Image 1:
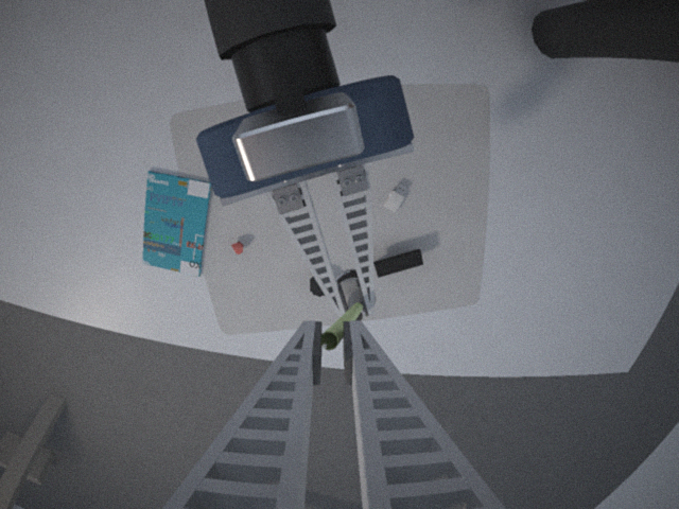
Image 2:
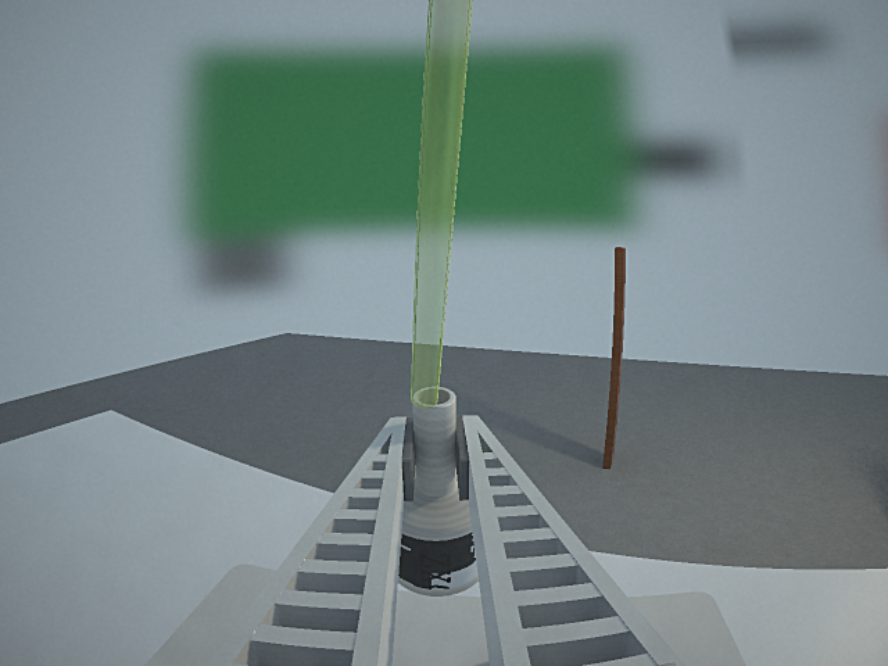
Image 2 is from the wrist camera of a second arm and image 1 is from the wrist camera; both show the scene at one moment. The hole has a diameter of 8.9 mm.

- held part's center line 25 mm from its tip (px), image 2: (428, 320)
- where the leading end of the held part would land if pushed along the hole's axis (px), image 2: (424, 411)
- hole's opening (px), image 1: (357, 316)
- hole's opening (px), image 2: (434, 396)

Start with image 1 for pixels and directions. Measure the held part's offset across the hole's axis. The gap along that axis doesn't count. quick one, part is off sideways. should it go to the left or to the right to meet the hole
to the left

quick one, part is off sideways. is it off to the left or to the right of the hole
to the right
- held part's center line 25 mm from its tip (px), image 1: (354, 311)
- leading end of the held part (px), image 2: (424, 398)
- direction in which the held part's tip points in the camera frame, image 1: [0.13, 0.06, 0.99]
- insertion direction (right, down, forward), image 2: [0.01, 0.93, 0.38]
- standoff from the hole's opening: 3.9 mm
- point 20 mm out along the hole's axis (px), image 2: (432, 327)
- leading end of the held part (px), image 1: (357, 307)

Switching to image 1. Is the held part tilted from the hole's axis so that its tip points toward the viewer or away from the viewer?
away

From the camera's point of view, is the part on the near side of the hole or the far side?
The near side.
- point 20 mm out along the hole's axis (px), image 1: (359, 327)
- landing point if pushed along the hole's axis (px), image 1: (357, 305)

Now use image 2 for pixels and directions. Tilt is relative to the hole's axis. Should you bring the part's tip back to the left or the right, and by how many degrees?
The right, 4°

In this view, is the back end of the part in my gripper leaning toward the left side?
No

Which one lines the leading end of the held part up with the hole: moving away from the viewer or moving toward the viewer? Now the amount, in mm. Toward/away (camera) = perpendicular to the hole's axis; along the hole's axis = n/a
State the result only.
7.9 mm away

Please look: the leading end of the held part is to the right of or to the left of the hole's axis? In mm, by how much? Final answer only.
2.5 mm left

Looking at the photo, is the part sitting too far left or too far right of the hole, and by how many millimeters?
Too far left, 2.5 mm
